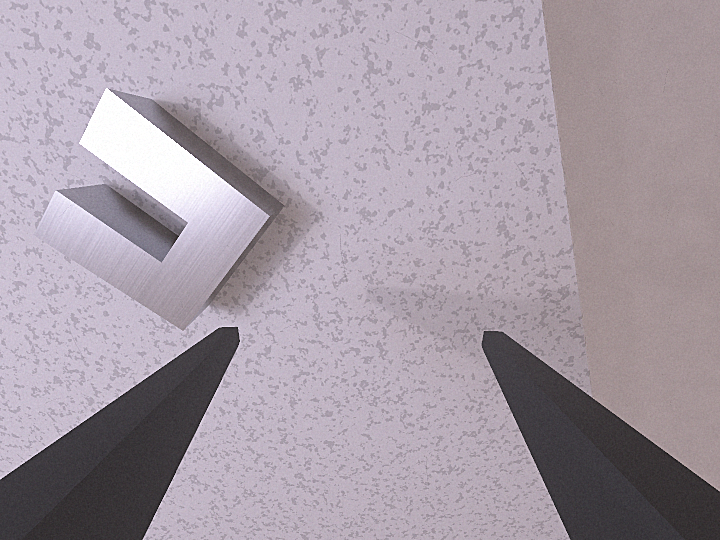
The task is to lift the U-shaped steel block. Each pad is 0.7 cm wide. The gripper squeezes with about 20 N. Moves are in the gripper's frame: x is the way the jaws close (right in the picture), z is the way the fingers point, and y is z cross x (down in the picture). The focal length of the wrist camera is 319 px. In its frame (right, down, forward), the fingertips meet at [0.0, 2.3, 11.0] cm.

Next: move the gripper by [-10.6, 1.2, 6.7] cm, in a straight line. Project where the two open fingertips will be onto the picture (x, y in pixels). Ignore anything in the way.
[95, 284] and [246, 286]

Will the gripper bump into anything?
Yes.
